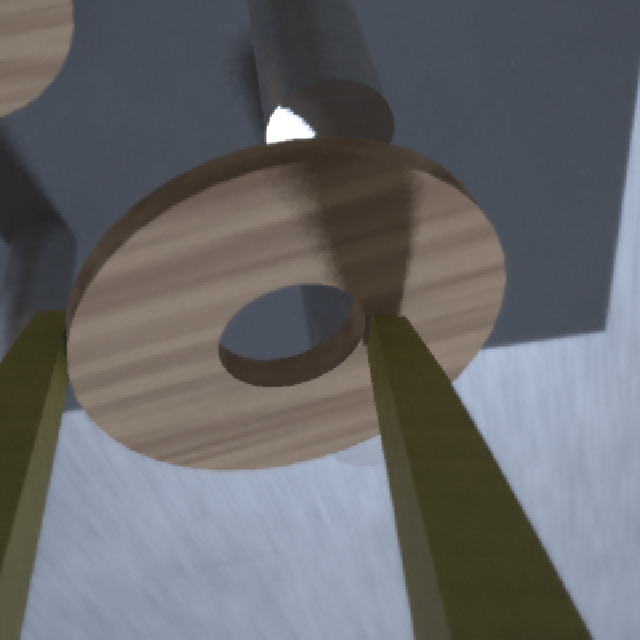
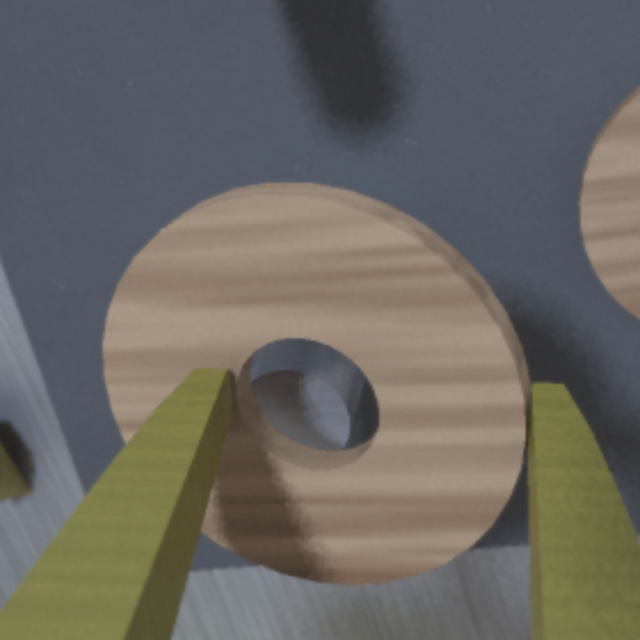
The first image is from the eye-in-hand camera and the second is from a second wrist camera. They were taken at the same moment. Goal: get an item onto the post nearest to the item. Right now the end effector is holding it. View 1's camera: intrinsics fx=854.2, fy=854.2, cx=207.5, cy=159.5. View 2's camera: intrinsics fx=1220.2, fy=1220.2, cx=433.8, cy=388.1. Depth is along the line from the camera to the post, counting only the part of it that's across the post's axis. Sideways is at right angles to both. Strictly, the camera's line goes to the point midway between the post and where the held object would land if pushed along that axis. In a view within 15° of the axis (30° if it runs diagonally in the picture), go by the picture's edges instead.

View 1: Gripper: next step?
Tilt the item's back end 9° to the left, pivoting on its leading end. Move the item 9.0 mm to the right and 12.2 mm nearer to the camera. Then push it straight on.
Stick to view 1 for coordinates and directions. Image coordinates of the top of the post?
[330, 133]
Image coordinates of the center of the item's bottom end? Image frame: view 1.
[283, 310]
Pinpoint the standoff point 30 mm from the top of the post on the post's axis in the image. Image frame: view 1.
[379, 329]
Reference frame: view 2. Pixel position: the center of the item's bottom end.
[319, 388]
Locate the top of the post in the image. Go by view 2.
[292, 421]
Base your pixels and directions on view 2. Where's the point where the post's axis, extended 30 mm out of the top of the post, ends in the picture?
[238, 562]
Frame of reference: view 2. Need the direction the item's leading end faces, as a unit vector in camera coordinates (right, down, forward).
[0.24, -0.47, 0.85]
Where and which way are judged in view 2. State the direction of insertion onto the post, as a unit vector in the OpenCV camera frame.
[0.09, -0.49, 0.87]
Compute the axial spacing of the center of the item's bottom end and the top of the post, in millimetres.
15.0 mm
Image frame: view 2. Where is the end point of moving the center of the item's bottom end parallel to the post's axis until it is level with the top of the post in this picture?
[340, 329]
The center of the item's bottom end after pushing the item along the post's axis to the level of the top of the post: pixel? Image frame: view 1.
[271, 222]
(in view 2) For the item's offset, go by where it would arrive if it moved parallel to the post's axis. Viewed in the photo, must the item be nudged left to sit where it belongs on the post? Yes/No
Yes
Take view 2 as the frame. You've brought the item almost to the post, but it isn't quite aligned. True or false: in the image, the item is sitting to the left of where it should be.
False
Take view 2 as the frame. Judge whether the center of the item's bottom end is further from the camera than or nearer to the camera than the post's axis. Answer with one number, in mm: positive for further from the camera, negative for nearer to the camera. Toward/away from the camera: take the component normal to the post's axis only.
-15.1
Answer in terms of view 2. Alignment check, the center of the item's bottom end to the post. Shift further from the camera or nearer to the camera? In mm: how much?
further, 15.1 mm
